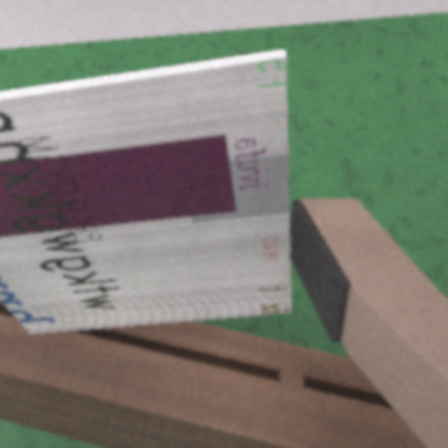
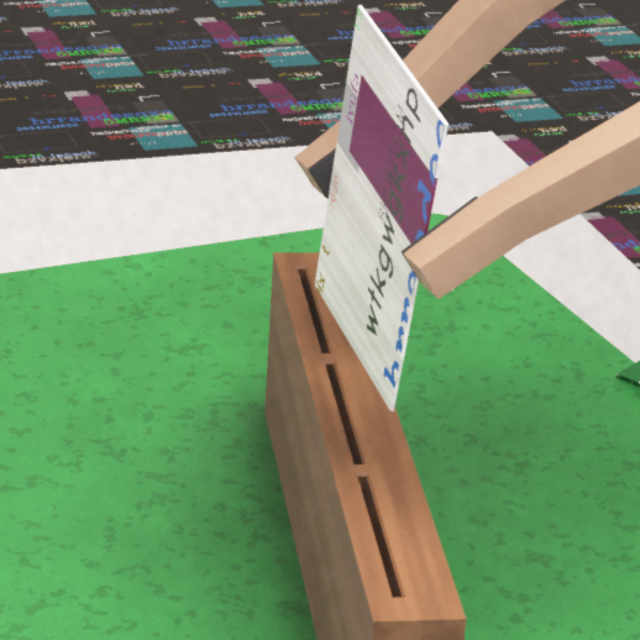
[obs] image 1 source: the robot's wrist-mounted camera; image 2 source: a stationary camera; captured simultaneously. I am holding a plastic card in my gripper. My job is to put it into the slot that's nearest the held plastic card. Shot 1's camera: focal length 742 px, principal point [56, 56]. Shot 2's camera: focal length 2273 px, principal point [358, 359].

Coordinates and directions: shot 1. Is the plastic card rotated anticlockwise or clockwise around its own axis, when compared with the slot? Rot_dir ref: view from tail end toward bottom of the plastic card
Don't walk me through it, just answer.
anticlockwise
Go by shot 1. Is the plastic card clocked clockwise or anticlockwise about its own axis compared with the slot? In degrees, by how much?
anticlockwise, 14°
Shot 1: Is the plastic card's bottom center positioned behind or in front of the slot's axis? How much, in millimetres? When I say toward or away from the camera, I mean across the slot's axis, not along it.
in front, 1.2 mm
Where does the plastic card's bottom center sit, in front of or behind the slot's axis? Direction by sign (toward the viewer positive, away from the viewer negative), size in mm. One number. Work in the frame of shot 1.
1.2
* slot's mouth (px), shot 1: [155, 344]
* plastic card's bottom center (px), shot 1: [156, 321]
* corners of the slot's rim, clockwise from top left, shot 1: [40, 312], [279, 369], [278, 380], [37, 321]
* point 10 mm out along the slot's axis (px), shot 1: [157, 331]
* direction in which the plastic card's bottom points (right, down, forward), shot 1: [0.25, 0.60, 0.76]
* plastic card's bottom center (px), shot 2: [352, 346]
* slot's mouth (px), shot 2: [343, 410]
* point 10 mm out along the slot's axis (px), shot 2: [345, 377]
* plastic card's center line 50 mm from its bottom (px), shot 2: [380, 187]
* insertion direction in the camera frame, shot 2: [-0.07, 0.89, 0.46]
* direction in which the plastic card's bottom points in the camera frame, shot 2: [-0.14, 0.78, 0.61]
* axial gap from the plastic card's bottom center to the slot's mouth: 19.4 mm
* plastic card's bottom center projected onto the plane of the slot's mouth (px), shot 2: [348, 411]
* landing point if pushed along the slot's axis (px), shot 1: [151, 349]
